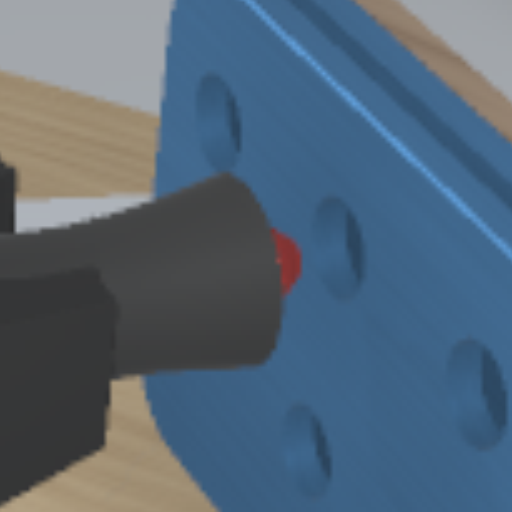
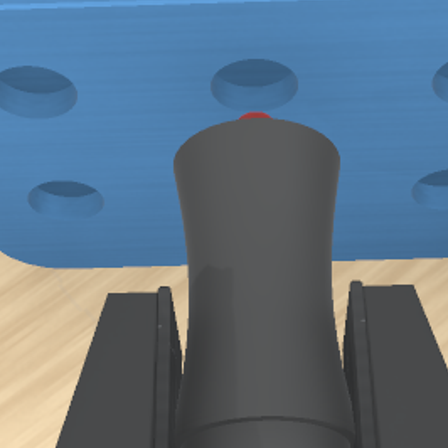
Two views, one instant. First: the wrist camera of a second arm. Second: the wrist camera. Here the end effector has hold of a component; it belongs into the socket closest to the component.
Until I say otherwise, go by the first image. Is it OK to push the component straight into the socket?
Yes. It's lined up and straight, so slide it straight in.
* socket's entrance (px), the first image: (337, 249)
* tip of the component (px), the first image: (292, 259)
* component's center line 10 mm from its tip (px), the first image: (206, 277)
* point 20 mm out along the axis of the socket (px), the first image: (165, 286)
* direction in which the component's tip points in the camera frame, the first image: [0.93, -0.25, 0.28]
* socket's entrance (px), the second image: (254, 86)
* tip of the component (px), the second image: (255, 121)
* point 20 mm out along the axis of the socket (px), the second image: (258, 225)
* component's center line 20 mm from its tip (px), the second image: (259, 266)
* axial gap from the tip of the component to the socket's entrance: 5.3 mm
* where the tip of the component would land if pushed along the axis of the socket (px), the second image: (254, 86)
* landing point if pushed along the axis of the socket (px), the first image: (337, 249)
